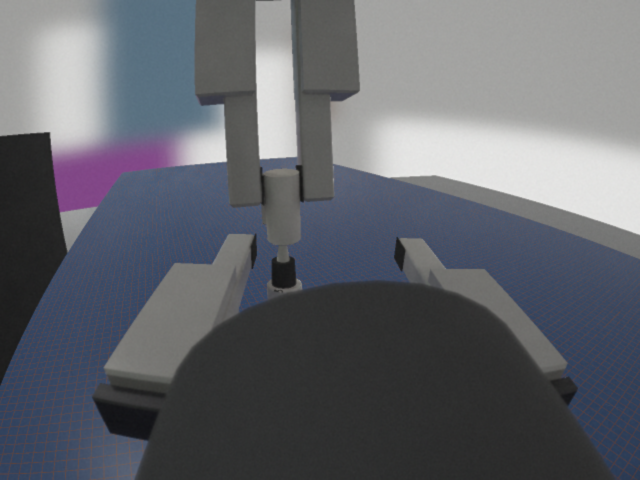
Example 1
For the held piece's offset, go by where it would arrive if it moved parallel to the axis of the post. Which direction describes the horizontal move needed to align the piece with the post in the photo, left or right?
Left

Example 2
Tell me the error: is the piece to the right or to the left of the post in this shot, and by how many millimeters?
To the right, 0.7 millimeters

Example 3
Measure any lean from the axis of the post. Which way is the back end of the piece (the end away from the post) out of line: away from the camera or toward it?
Toward it
